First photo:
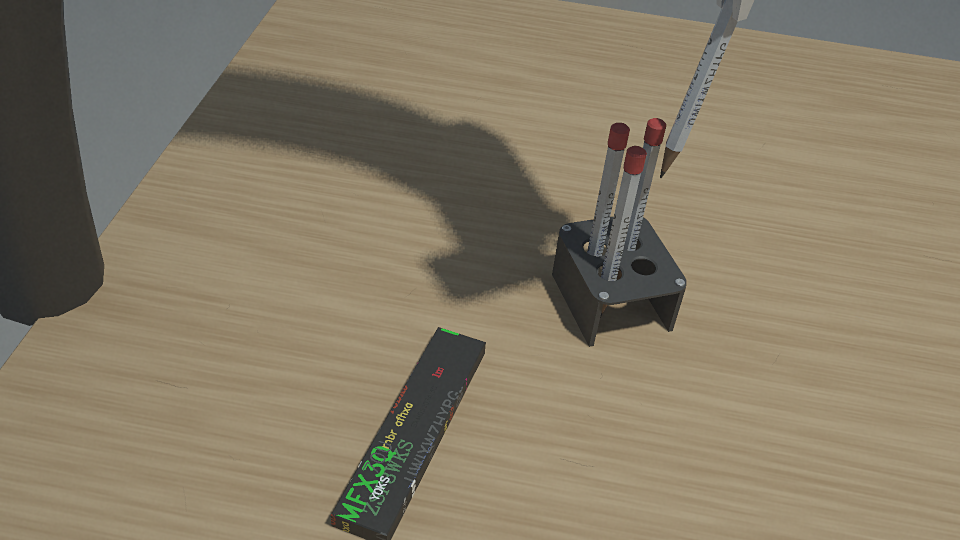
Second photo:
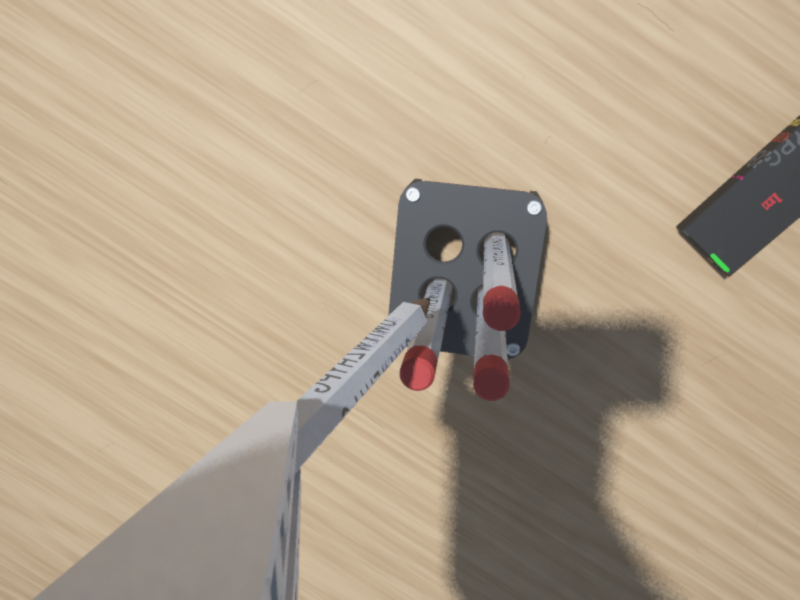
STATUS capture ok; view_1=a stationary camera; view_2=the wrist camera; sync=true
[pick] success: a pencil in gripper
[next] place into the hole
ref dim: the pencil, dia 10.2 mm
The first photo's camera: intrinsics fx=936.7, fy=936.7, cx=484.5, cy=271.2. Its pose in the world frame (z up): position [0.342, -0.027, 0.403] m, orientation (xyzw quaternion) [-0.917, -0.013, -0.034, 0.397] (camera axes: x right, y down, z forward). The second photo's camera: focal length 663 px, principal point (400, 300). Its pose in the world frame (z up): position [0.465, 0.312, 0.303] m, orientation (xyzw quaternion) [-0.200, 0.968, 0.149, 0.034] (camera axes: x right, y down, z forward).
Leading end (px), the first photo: (660, 177)
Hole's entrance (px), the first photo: (643, 265)
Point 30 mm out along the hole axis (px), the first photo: (654, 225)
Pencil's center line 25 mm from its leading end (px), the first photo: (677, 137)
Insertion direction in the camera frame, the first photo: [-0.07, 0.73, 0.68]
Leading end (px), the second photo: (429, 298)
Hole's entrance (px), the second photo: (443, 244)
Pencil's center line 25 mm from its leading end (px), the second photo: (404, 324)
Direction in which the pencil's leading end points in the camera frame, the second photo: [0.31, -0.28, 0.91]
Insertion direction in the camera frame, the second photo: [0.13, -0.28, 0.95]
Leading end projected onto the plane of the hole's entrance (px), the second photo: (441, 258)
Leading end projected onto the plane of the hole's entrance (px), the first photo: (640, 259)
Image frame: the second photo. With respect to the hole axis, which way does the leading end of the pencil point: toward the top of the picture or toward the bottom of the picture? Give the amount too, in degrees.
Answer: 1 deg up
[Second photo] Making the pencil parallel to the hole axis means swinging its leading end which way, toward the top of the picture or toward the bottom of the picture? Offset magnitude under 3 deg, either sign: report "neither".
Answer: neither
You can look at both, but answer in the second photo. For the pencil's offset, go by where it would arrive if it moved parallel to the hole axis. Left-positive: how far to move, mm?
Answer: -0.7 mm
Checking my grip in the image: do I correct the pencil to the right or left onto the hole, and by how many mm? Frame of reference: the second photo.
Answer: Right, 0.7 mm
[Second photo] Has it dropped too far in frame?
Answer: Yes
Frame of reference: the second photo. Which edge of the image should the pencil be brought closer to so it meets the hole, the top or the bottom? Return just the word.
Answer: top
